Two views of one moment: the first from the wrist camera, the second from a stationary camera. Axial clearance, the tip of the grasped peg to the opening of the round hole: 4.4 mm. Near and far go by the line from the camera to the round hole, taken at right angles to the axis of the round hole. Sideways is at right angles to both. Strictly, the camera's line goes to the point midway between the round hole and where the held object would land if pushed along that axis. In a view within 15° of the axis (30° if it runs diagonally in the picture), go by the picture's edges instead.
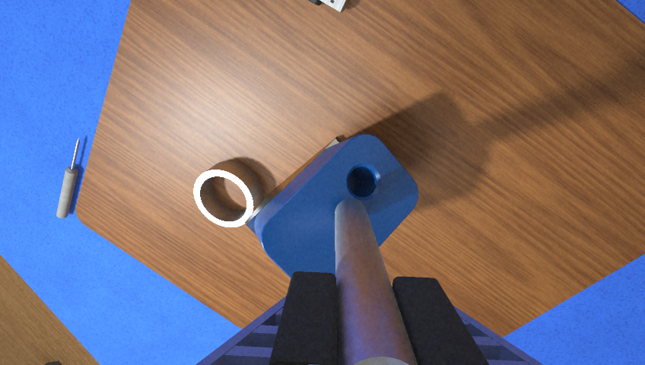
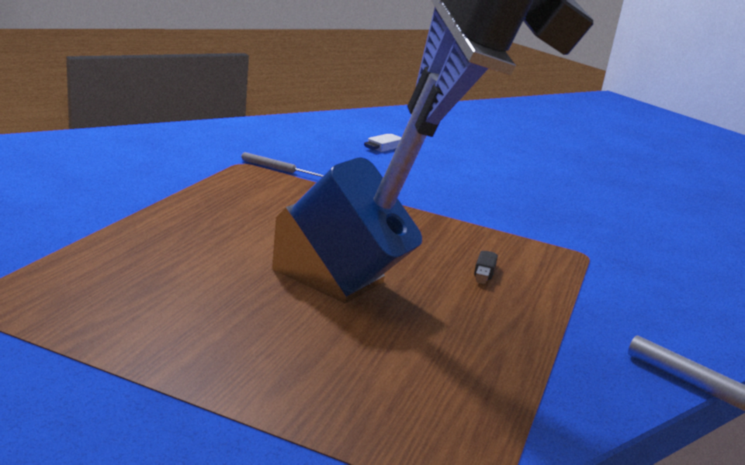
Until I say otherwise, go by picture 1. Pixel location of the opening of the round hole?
(363, 181)
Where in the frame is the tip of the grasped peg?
(350, 213)
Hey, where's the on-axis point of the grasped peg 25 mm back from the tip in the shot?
(354, 237)
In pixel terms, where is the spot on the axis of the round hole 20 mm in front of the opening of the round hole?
(385, 180)
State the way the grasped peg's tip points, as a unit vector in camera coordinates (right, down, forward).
[0.03, -0.22, 0.98]
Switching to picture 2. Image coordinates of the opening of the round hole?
(396, 224)
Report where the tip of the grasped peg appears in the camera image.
(383, 202)
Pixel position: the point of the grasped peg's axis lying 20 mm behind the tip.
(396, 175)
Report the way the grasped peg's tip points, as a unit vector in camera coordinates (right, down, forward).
[-0.36, 0.79, 0.50]
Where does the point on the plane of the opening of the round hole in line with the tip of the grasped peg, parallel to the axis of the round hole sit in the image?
(379, 206)
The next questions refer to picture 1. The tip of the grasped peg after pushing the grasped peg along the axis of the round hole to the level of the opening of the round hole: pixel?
(347, 212)
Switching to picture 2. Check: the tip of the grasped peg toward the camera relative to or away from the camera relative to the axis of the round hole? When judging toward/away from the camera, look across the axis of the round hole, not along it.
toward
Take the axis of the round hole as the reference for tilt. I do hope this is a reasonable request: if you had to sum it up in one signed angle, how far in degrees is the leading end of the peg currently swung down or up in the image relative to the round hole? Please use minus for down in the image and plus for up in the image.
-21°
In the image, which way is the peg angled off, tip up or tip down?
Tip down
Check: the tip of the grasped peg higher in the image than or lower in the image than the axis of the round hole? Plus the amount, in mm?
higher, 15.1 mm
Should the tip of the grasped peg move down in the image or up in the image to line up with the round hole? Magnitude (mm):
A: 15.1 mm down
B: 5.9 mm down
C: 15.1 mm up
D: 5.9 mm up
A
